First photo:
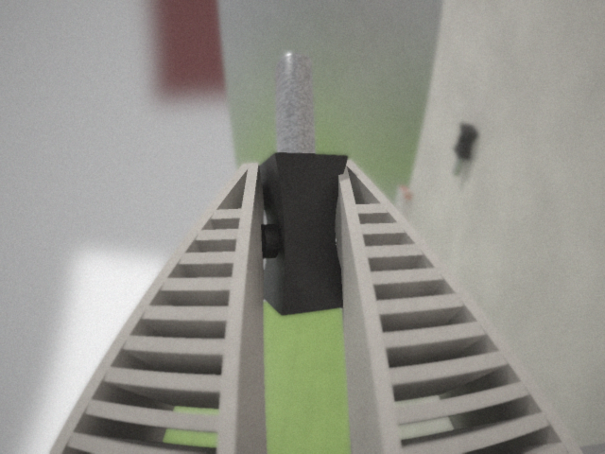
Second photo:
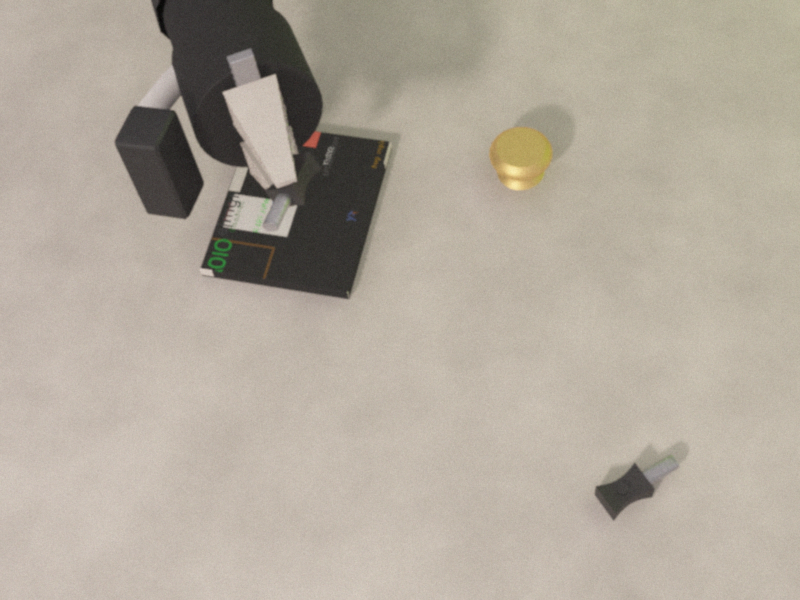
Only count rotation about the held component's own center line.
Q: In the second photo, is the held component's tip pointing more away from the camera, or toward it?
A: toward
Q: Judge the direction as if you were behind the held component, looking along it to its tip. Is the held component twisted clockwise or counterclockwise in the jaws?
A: clockwise
